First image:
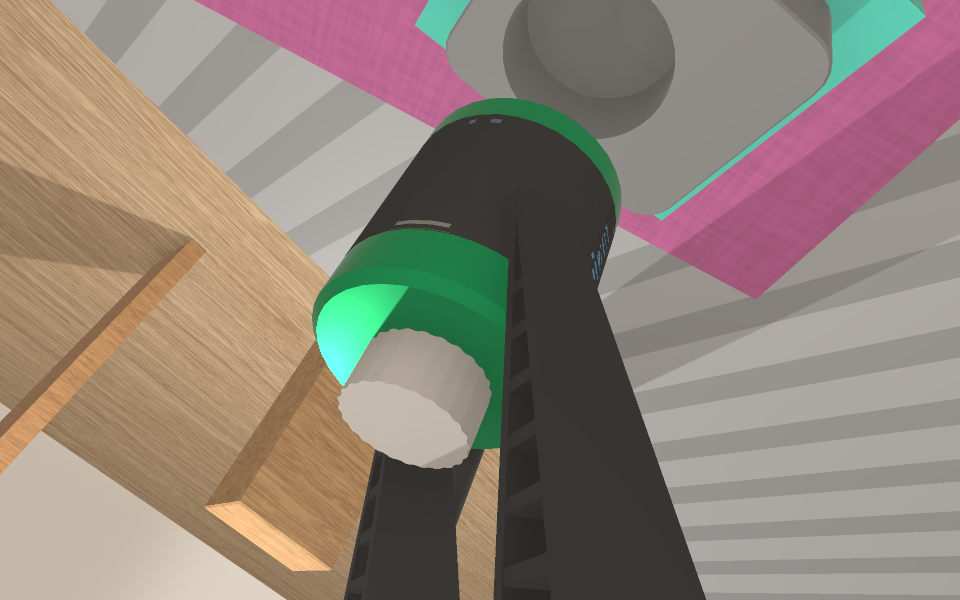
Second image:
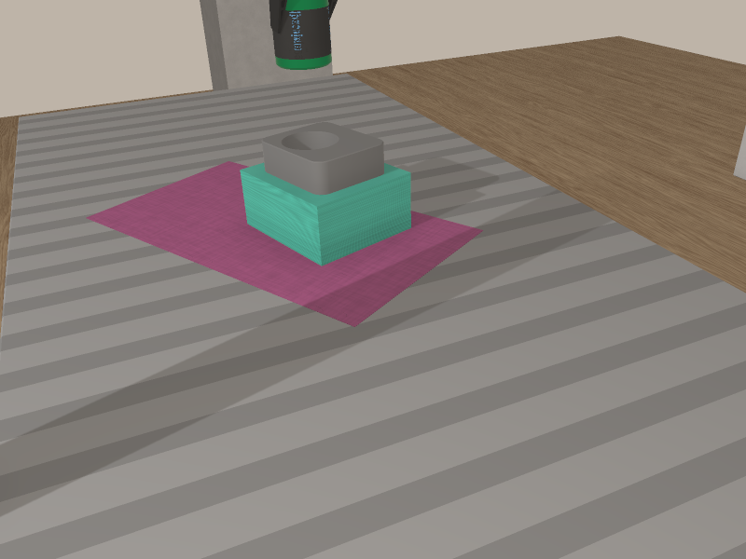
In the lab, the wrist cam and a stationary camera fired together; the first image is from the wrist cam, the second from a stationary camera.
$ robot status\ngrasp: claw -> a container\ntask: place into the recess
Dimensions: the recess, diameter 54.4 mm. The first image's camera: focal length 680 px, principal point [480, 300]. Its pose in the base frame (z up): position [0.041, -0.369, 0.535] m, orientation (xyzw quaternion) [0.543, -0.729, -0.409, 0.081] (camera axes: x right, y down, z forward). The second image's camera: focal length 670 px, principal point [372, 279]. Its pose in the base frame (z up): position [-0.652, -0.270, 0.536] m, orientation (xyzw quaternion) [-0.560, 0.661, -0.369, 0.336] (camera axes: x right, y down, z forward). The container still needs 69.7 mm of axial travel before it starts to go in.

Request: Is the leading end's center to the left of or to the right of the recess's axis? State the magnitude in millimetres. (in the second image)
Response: 0.2 mm right
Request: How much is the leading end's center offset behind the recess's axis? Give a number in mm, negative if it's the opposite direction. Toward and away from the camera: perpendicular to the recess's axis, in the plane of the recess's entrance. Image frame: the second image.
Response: +1.4
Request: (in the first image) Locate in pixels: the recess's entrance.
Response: [585, 62]
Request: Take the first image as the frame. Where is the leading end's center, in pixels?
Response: [520, 187]
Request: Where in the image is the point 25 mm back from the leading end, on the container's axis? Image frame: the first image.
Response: [488, 253]
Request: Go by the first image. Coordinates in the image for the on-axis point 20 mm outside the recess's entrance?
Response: [570, 93]
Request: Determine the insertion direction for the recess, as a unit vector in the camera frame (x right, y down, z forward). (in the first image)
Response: [0.32, -0.68, 0.65]
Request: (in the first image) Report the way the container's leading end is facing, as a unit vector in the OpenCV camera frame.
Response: [0.32, -0.69, 0.65]
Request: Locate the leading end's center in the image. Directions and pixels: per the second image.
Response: [304, 63]
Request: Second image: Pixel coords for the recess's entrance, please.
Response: [310, 140]
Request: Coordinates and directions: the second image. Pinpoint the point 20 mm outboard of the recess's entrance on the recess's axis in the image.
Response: [308, 119]
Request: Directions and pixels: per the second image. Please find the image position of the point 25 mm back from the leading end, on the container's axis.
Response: [301, 34]
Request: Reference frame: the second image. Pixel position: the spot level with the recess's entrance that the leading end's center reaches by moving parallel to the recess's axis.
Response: [310, 139]
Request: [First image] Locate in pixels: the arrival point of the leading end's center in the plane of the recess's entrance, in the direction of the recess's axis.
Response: [584, 58]
